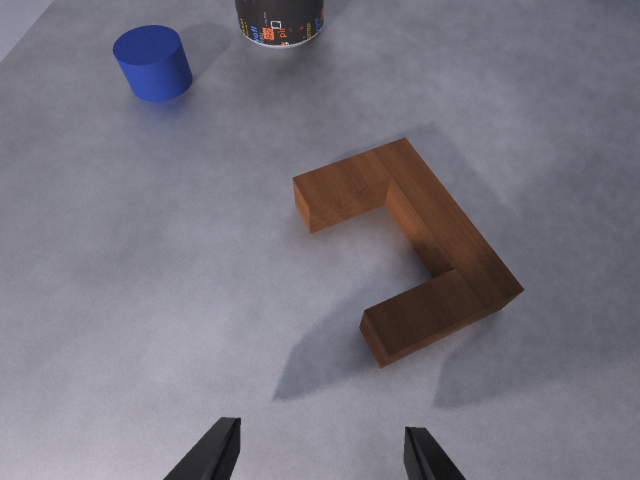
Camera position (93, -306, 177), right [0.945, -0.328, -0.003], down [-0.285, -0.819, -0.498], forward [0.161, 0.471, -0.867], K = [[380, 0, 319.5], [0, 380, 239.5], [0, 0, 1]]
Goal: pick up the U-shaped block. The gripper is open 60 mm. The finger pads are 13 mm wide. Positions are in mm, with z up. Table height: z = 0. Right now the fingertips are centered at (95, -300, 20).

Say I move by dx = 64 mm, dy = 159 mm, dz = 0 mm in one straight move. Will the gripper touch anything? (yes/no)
yes

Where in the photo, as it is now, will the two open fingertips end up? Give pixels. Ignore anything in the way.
(284, 110) and (386, 113)
